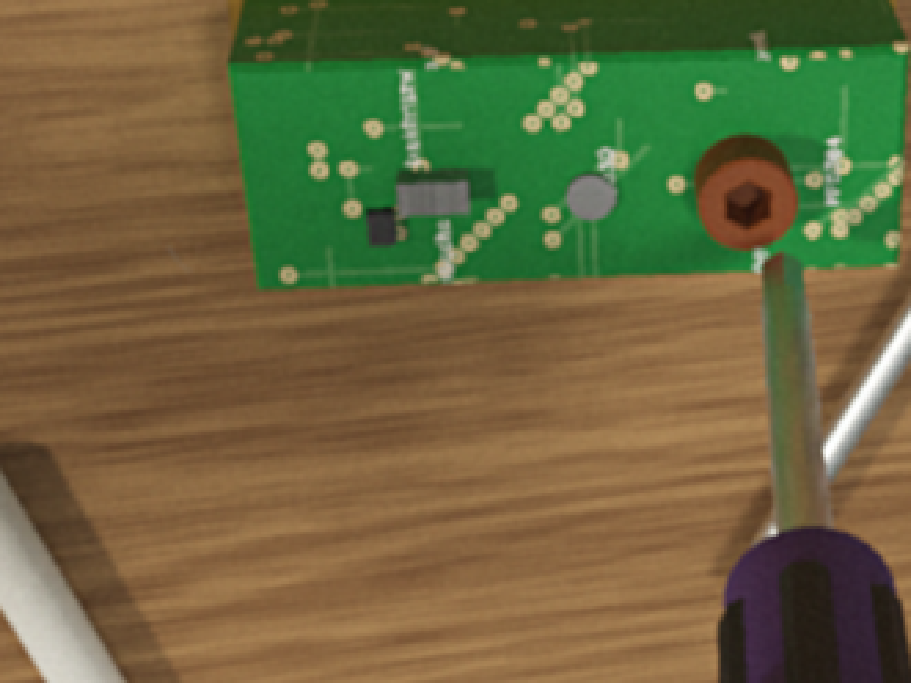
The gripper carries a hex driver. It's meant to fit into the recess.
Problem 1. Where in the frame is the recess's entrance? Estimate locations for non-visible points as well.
(749, 206)
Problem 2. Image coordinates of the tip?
(781, 271)
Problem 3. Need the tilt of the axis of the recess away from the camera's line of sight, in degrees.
25.6°
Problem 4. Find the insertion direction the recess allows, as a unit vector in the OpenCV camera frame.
[-0.11, -0.56, 0.82]
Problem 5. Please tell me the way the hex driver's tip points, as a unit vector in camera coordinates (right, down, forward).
[-0.03, -0.51, 0.86]
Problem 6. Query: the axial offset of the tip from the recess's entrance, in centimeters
0.6 cm
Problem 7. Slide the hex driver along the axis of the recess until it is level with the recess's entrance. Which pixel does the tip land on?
(775, 247)
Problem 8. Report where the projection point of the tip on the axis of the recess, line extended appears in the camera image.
(754, 229)
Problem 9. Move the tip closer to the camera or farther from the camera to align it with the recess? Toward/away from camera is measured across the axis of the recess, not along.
Closer
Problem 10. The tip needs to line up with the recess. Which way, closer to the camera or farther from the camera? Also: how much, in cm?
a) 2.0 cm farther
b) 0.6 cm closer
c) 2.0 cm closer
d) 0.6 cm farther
b
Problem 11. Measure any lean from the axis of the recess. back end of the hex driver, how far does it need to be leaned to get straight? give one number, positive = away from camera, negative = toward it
+4.3°
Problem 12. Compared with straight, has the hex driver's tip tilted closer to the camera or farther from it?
Farther from the camera.
